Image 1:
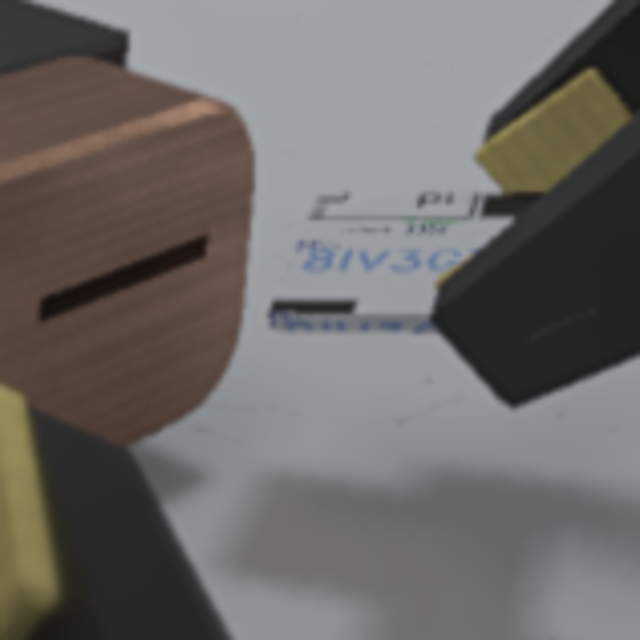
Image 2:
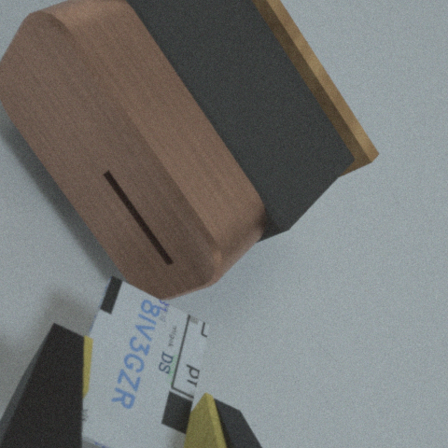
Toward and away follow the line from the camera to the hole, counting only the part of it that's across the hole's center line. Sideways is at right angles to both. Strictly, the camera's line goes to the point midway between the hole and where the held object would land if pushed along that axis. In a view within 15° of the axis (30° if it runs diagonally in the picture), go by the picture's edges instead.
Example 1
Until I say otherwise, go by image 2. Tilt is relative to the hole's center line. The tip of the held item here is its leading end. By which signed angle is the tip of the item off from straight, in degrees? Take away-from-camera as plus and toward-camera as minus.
+6.0°
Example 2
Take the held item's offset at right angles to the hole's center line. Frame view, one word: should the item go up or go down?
up
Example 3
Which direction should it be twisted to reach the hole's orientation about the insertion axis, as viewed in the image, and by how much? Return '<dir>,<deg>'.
clockwise,10.7
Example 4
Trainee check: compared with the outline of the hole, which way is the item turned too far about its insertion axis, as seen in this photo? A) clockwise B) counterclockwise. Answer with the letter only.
B
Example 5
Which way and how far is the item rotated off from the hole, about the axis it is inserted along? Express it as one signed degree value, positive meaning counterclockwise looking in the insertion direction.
+10.7°
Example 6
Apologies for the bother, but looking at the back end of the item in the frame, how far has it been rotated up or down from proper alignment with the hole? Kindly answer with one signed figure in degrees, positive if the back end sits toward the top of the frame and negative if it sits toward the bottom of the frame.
-25.3°
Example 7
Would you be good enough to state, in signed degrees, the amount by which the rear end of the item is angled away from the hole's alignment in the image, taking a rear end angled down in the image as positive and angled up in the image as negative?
+25.3°
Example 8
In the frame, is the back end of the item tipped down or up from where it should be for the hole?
down
